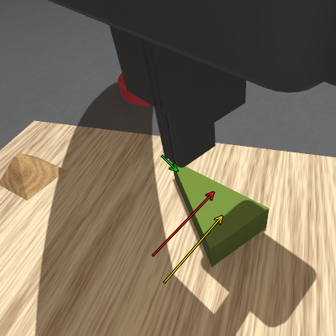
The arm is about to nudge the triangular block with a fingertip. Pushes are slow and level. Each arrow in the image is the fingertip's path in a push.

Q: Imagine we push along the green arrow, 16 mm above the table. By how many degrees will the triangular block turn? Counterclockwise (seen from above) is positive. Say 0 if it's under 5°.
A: 0
